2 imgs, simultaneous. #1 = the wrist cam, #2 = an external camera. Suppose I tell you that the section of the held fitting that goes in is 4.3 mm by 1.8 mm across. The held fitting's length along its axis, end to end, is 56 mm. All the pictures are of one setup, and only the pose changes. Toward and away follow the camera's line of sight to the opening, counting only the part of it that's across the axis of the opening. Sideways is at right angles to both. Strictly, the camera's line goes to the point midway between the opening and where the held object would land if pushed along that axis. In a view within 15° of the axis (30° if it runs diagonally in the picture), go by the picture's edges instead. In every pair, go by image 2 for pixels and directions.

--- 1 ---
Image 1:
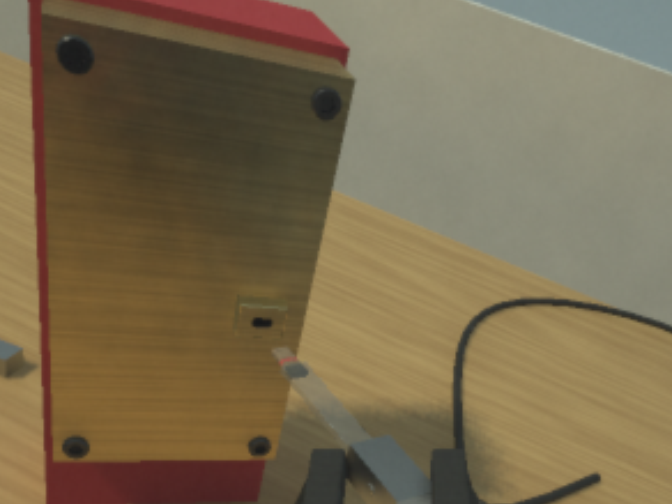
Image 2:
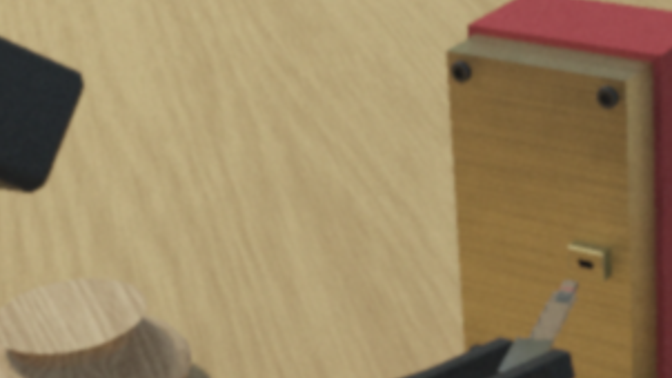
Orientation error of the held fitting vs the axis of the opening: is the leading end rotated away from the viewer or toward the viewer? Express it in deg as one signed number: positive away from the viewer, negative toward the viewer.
11

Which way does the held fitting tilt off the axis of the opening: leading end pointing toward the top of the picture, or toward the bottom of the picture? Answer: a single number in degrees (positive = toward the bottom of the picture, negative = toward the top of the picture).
-11

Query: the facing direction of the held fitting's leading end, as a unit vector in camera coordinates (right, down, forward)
[0.28, -0.37, 0.89]

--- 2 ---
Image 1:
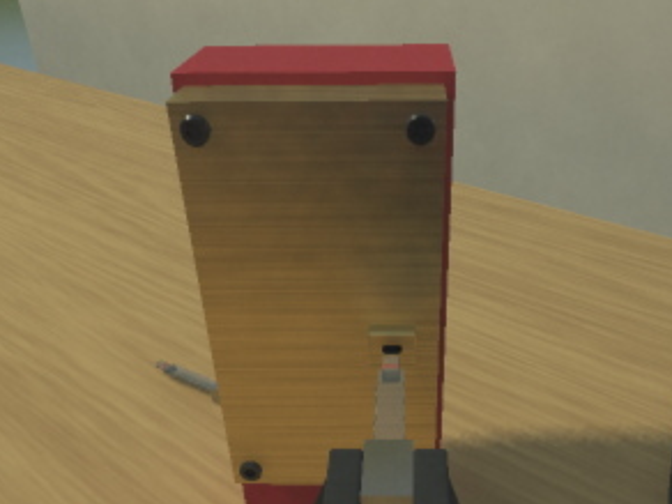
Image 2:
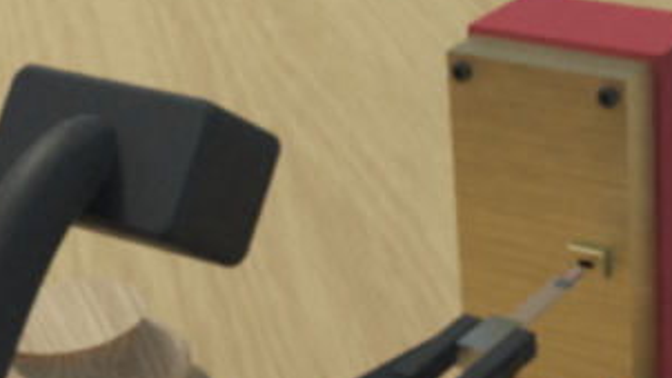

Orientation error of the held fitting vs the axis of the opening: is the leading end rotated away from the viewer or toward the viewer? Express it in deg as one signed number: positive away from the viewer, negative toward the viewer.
0

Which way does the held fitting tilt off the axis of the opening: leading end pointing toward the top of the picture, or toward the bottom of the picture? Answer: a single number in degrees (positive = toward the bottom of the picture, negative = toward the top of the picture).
0

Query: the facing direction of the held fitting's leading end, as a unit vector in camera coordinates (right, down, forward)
[0.53, -0.34, 0.78]

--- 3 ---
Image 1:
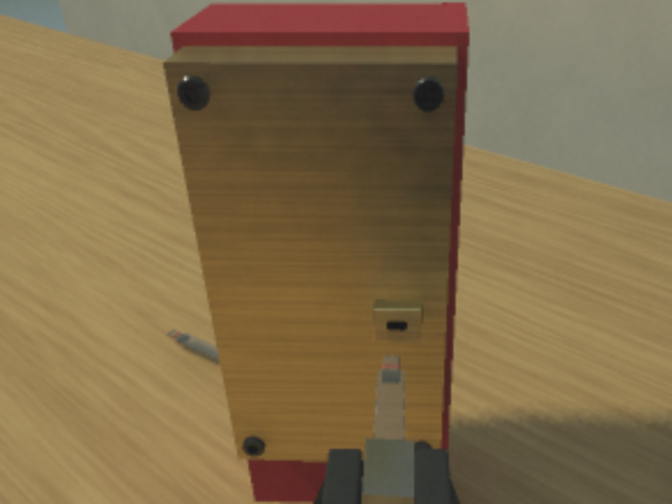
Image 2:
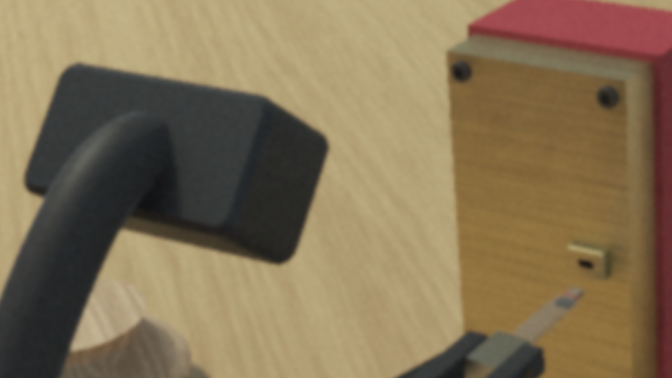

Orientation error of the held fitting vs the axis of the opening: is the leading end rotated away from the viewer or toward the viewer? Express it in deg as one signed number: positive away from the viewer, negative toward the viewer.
3

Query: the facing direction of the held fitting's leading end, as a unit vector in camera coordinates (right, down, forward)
[0.49, -0.31, 0.81]

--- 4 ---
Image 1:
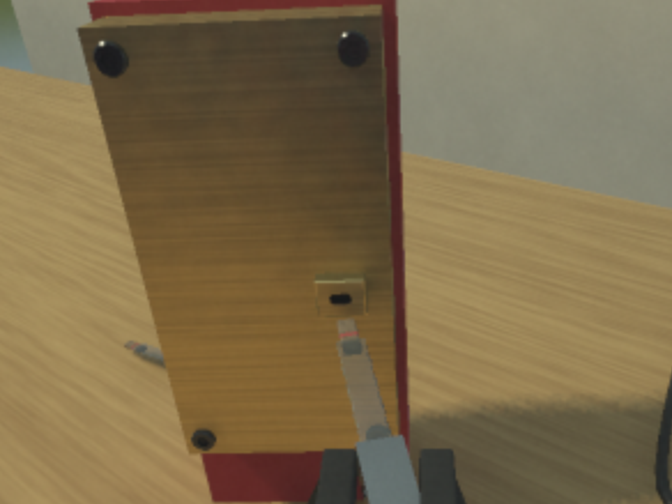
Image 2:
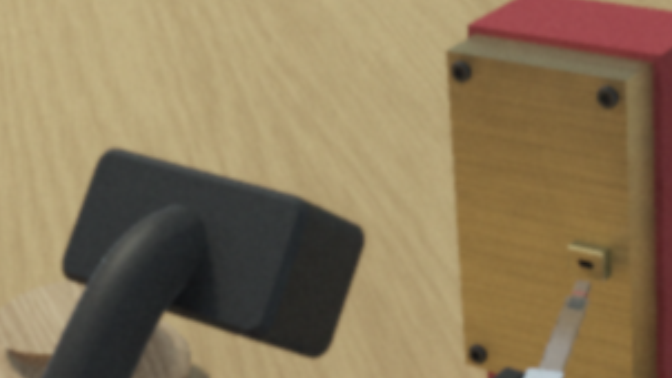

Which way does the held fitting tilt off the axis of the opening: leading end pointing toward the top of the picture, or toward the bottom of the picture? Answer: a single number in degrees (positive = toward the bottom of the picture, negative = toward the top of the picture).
-20

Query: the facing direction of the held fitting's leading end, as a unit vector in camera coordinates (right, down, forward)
[0.30, -0.60, 0.74]

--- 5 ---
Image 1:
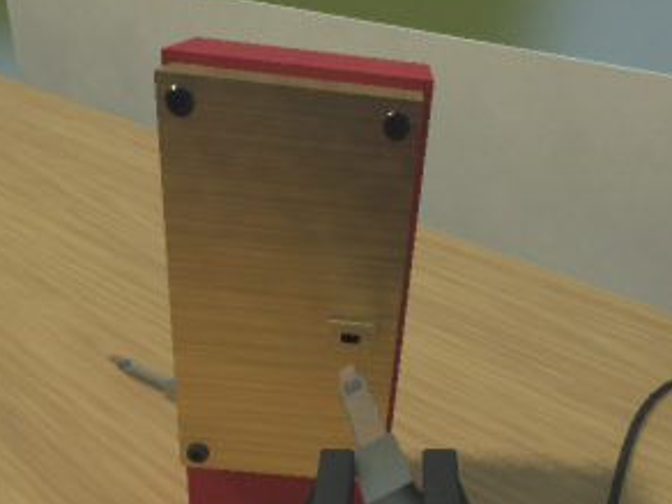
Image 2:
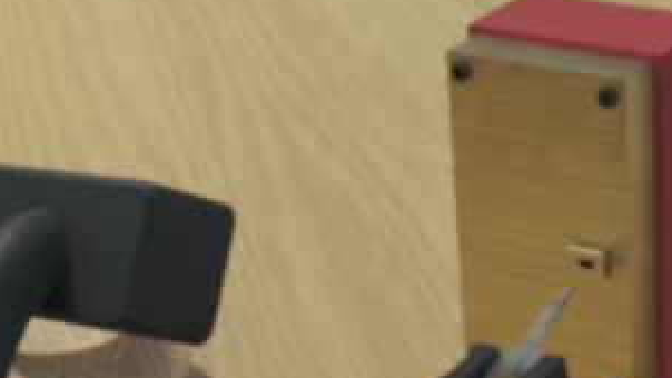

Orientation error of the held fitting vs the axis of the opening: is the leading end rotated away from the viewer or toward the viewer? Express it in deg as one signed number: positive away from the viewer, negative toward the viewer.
10

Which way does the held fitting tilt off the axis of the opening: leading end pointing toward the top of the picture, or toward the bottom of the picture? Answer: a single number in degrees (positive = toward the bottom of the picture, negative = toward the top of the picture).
-9

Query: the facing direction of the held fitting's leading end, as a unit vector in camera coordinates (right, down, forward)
[0.32, -0.35, 0.88]

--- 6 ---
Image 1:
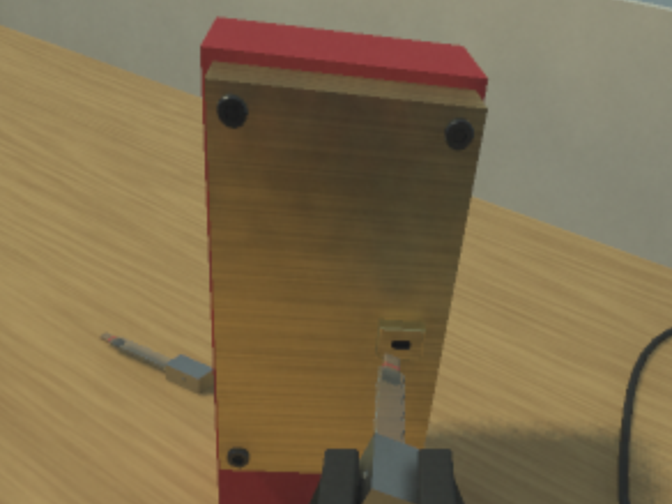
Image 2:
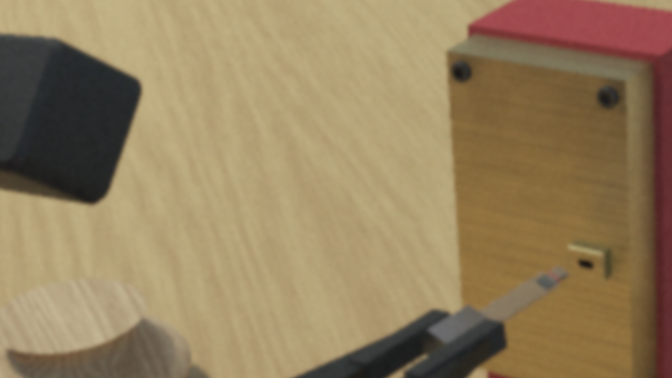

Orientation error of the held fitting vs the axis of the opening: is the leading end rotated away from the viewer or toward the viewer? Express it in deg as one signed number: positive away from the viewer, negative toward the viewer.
-3

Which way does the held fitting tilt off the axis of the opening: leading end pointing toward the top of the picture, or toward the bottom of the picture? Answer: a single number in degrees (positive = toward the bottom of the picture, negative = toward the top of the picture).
5

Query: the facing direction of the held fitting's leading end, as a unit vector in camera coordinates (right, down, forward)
[0.61, -0.30, 0.73]
